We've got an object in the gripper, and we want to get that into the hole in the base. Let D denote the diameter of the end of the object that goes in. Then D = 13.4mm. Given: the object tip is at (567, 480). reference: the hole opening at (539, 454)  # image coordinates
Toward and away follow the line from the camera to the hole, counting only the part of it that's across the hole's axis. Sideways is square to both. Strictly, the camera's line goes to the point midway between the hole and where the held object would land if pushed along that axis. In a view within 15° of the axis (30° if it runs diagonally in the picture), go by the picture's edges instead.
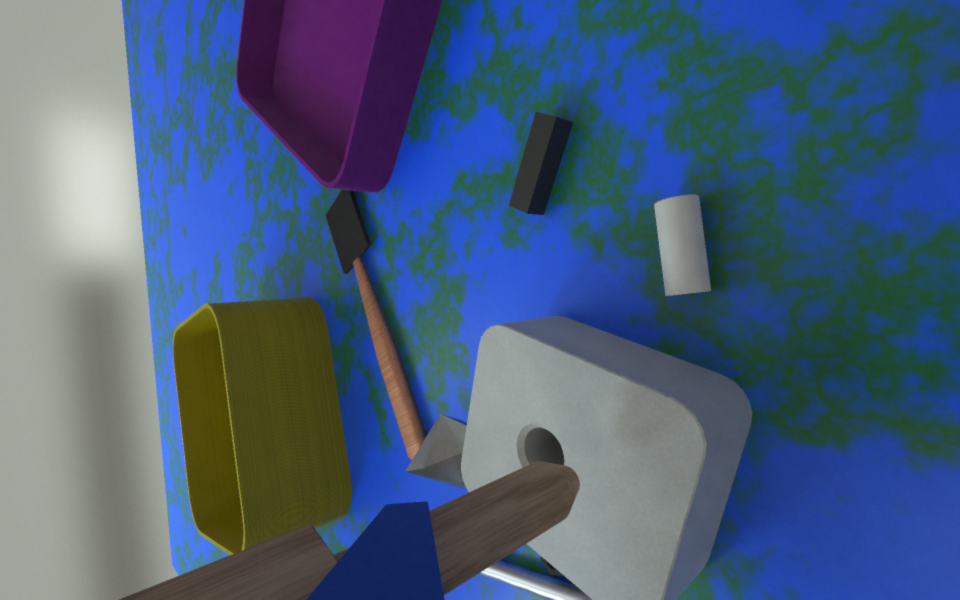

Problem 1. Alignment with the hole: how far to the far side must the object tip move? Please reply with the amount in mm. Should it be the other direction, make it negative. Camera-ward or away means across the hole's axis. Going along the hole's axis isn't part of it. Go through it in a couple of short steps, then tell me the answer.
Tip at (567, 480), hole at (539, 454)
Gap along the axis ≈ 10.9 mm
Pushed straight in, it lands at (593, 466)
Its miss has a component of 42.6 px to the near side
Scale that way ≈ 2.81 px/mm
Offset = 42.6 / 2.81 = 15.2 mm
Answer: 15.2
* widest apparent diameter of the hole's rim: 54 px
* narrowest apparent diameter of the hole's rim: 36 px
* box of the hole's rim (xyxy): [520, 429, 560, 480]
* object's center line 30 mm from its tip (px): (475, 529)
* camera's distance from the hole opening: 14.0 cm
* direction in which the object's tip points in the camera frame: [0.74, -0.06, 0.67]
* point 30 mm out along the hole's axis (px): (459, 490)
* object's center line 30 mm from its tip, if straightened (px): (475, 529)
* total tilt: 0°
